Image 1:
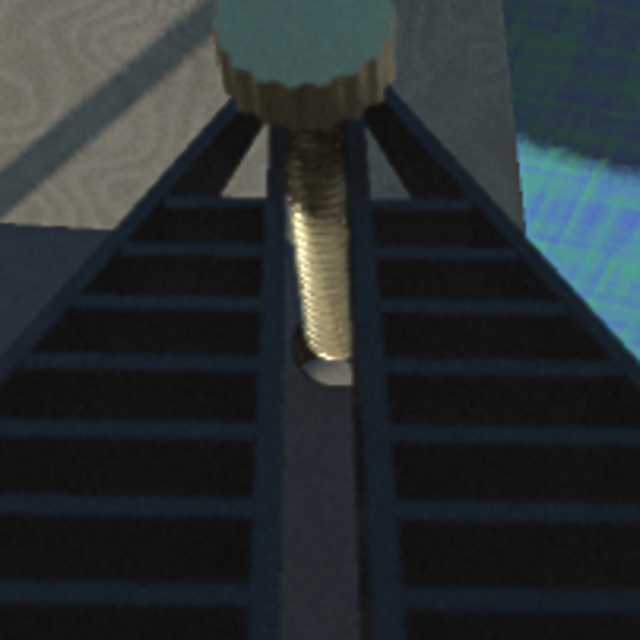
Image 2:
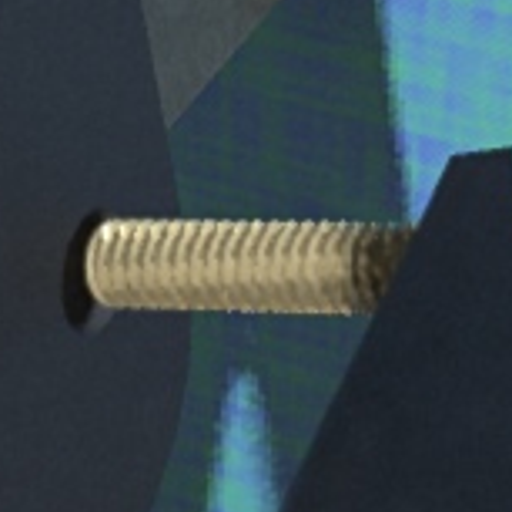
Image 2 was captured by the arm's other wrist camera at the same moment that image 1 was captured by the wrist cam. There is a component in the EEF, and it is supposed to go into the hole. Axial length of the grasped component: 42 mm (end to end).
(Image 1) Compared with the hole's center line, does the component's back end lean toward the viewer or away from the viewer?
toward

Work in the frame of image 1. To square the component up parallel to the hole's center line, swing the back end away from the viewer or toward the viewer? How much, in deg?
4 degrees away

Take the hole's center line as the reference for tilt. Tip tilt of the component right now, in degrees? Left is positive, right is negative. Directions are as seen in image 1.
-8°

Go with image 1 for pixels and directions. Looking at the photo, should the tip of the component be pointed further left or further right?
It should be pointed further left.

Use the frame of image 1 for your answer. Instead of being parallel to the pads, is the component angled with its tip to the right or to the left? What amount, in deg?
5 degrees right

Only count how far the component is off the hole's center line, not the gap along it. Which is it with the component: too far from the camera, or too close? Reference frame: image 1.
Too far from the camera, 1.1 mm.

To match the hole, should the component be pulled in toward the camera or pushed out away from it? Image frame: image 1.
Pulled in
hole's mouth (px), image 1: [336, 347]
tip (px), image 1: [337, 333]
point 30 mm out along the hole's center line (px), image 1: [370, 119]
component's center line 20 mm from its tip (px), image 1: [322, 195]
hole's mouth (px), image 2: [94, 271]
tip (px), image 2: [110, 263]
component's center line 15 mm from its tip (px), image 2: [302, 266]
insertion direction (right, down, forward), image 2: [-0.94, -0.08, 0.32]
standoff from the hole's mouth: 0.6 mm
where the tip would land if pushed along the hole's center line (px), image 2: [102, 262]
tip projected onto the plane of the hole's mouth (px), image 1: [336, 337]

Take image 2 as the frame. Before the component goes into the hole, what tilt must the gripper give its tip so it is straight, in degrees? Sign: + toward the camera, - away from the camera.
+8°

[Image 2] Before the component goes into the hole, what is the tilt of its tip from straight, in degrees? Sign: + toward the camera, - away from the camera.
-8°

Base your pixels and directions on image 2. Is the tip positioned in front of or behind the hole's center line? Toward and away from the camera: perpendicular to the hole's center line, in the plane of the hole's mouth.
behind
